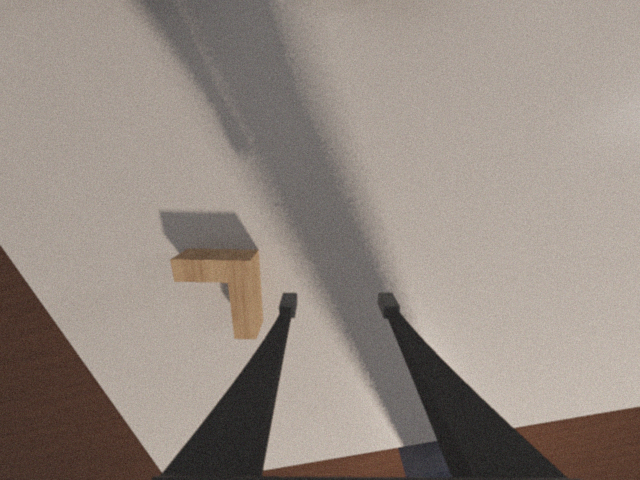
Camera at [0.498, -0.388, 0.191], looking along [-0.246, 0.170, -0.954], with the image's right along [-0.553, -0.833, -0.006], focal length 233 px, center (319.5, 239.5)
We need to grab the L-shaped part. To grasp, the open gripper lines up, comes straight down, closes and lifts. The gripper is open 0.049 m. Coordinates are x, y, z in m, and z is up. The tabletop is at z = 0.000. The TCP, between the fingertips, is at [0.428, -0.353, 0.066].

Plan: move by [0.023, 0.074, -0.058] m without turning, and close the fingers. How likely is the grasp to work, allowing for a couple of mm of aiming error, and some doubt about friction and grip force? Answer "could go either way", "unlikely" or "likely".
likely

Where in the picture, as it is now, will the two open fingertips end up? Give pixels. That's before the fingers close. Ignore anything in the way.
[219, 284] and [275, 284]

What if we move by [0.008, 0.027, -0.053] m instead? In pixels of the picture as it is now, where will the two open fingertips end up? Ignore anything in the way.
[271, 273] and [329, 273]

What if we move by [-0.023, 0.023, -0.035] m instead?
[294, 310] and [356, 310]

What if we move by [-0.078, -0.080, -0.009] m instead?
[463, 318] and [536, 318]

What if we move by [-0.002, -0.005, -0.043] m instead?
[309, 268] and [371, 268]

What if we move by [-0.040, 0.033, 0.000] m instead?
[292, 365] and [364, 365]

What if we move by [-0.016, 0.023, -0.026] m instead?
[288, 309] and [353, 310]

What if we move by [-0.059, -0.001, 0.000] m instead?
[349, 362] and [422, 362]

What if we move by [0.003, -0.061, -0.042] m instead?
[368, 225] and [434, 225]
